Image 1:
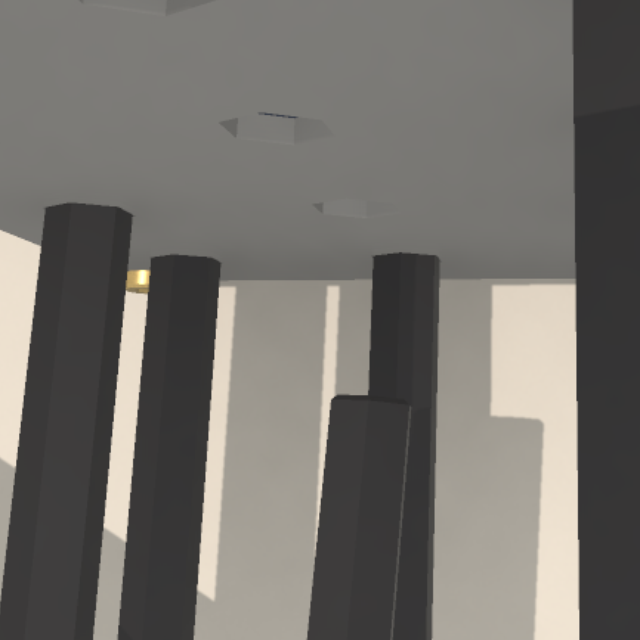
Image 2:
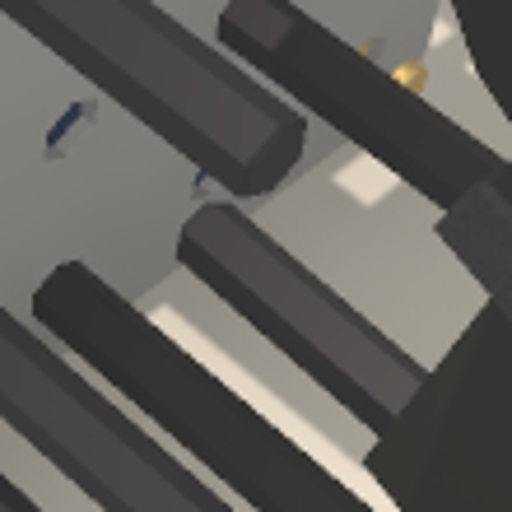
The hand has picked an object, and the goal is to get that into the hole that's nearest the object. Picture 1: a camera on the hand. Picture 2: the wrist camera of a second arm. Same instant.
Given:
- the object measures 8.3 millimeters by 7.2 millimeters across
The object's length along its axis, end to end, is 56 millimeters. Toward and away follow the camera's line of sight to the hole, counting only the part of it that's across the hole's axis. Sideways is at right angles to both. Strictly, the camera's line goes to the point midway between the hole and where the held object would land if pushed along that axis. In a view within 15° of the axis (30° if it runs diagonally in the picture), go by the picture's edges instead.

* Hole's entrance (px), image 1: (356, 208)
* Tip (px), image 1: (372, 398)
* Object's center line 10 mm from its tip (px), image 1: (362, 510)
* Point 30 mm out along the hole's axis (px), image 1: (343, 537)
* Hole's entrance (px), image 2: (71, 129)
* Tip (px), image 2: (199, 227)
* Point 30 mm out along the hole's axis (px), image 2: (275, 295)
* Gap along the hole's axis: 17.7 mm
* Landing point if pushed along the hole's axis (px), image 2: (82, 132)
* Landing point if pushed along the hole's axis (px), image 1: (379, 212)

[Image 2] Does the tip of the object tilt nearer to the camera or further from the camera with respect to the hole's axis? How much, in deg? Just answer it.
3° further

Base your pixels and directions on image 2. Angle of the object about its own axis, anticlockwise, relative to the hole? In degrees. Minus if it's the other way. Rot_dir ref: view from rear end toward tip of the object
-7

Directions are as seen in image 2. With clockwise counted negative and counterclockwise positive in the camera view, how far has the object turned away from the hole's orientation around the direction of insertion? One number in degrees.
-7°

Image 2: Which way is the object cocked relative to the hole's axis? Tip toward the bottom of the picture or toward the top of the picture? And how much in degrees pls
2° up

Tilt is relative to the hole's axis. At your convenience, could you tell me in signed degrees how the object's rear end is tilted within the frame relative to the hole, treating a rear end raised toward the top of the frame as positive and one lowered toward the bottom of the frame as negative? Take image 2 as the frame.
-2°

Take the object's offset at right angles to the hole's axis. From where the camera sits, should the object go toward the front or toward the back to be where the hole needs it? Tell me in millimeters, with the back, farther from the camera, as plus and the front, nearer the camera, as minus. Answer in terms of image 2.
-2.5 mm

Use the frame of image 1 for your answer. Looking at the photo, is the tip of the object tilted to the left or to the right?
To the right.
